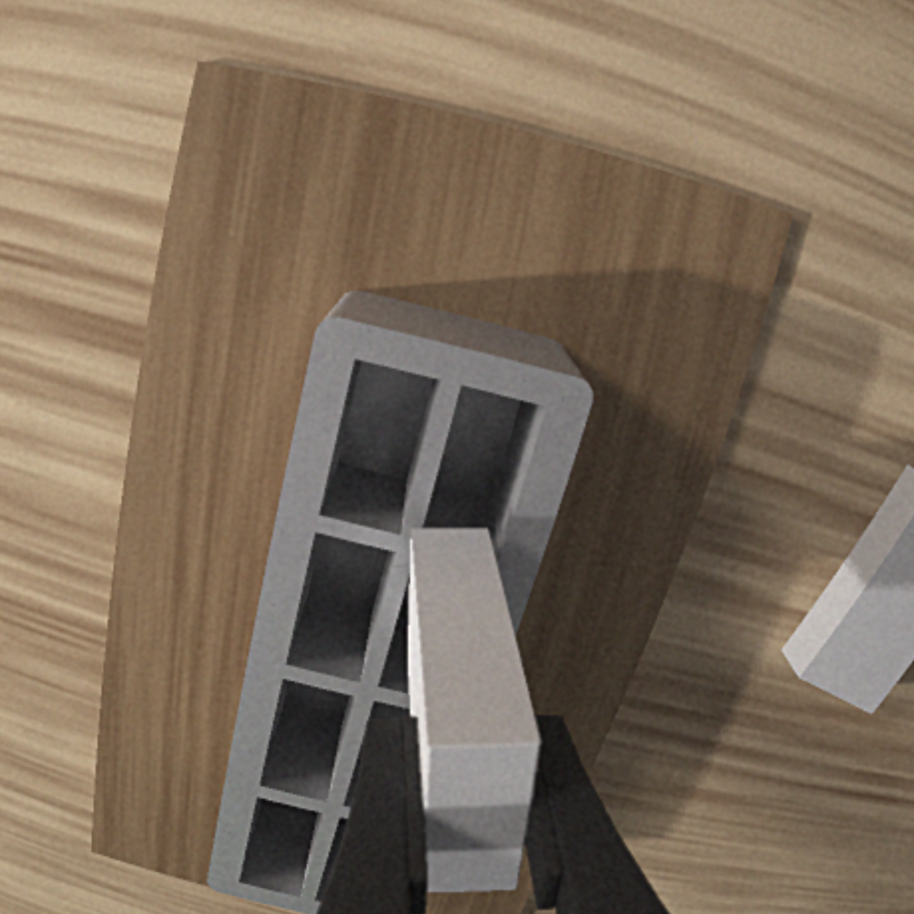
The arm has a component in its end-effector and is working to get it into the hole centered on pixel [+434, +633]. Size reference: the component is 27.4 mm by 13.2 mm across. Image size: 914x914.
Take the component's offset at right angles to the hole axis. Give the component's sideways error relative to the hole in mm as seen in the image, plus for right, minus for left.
+2.1 mm

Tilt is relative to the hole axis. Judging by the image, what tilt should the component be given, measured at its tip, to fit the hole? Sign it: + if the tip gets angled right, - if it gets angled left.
4.2°

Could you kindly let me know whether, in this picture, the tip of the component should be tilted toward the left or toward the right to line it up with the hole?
The tip should be tilted toward the right.

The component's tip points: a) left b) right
a

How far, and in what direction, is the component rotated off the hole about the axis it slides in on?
12.8 degrees counterclockwise

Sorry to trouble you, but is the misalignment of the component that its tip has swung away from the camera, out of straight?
No

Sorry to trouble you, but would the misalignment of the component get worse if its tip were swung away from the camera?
No

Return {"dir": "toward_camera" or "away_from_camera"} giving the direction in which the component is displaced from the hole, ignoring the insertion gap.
{"dir": "toward_camera"}

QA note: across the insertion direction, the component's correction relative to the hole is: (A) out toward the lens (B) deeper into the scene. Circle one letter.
B

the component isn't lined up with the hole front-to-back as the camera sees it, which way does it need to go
back, away from the camera
